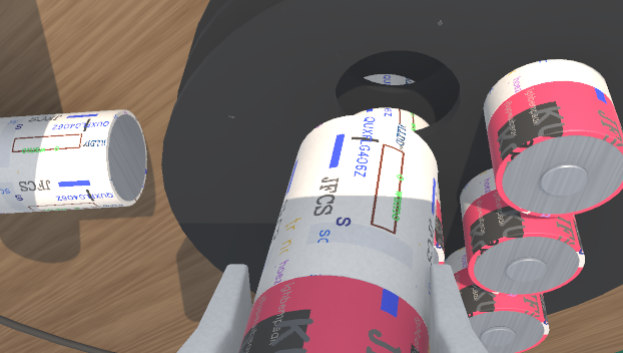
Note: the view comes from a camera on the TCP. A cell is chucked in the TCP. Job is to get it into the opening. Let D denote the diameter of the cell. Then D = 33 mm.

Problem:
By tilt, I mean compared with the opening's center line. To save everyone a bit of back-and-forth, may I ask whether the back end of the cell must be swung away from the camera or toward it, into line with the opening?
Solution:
Away

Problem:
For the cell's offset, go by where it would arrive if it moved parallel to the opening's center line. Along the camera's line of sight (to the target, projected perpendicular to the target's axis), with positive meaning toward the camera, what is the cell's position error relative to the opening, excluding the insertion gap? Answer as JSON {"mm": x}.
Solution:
{"mm": 4}

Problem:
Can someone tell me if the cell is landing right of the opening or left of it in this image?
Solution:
It's landing left of it.

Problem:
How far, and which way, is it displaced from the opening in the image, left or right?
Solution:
8 mm left

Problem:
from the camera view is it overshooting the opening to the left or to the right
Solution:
to the left

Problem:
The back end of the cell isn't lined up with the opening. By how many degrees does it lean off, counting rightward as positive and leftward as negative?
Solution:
-6°

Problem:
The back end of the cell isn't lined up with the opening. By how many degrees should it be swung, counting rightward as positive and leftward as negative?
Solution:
+6°
